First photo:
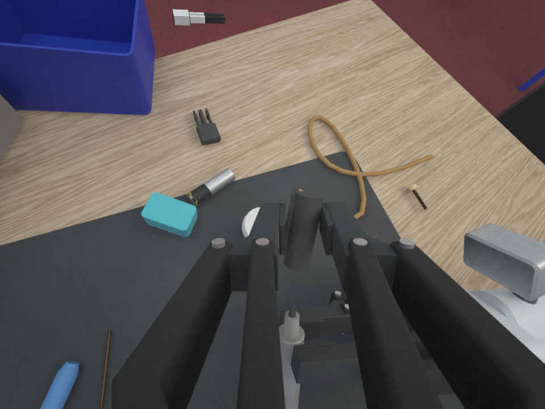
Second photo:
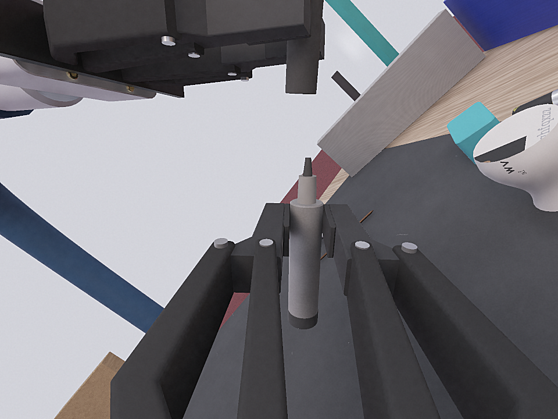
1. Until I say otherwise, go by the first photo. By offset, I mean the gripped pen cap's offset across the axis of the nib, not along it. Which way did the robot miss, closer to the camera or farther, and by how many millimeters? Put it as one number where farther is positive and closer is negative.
-4.3 mm
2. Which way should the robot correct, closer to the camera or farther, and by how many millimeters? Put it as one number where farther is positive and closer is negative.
+4.3 mm
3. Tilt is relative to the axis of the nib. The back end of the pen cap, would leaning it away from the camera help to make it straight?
No
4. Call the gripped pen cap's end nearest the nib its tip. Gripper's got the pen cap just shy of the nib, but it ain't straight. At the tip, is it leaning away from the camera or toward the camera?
Toward
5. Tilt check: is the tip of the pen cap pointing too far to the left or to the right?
left
